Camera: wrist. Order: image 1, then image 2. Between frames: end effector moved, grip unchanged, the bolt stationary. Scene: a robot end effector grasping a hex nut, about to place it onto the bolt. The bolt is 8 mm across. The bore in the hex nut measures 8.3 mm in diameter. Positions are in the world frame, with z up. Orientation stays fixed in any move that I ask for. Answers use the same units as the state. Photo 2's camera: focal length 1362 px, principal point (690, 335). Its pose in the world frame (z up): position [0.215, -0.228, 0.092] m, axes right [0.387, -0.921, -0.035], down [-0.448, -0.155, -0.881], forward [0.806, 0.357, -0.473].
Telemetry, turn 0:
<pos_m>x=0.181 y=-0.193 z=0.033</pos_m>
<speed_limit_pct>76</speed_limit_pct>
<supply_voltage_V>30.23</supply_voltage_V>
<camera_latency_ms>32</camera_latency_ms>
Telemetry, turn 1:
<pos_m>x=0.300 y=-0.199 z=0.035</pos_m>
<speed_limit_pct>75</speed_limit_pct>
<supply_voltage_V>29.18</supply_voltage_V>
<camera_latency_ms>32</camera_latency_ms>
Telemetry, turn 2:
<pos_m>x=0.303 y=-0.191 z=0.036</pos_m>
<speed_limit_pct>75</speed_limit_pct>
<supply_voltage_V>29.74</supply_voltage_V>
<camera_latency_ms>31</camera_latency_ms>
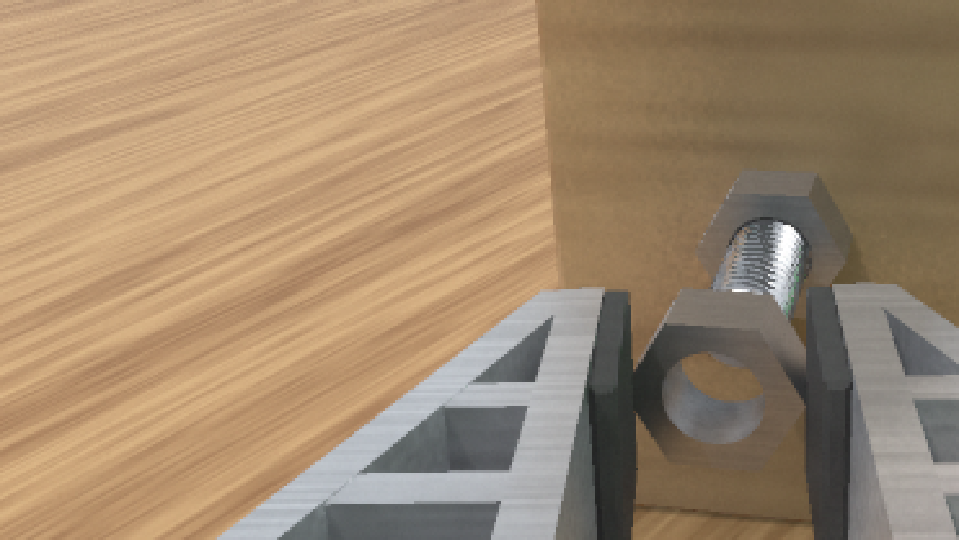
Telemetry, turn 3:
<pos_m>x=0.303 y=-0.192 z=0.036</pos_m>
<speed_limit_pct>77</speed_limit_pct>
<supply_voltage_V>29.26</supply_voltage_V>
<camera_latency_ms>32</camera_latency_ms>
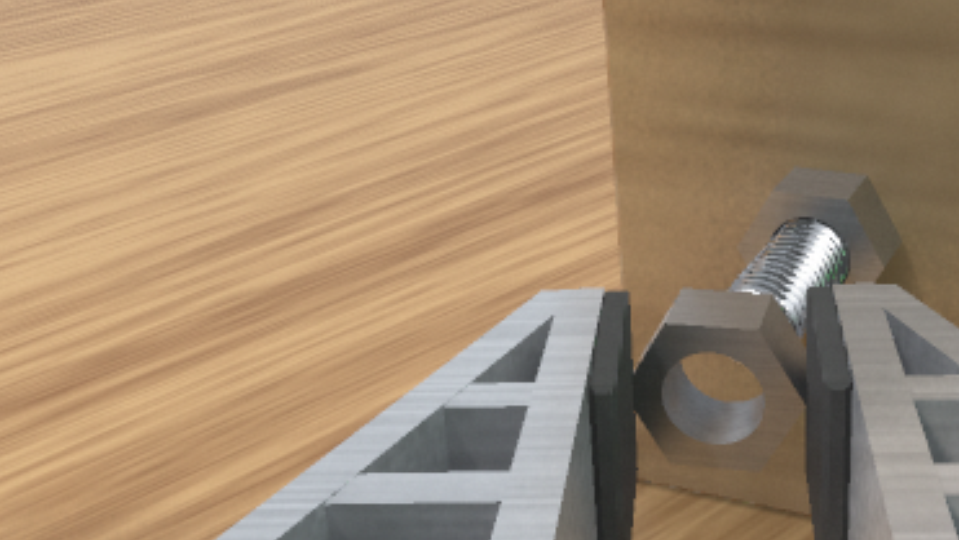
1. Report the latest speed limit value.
77%
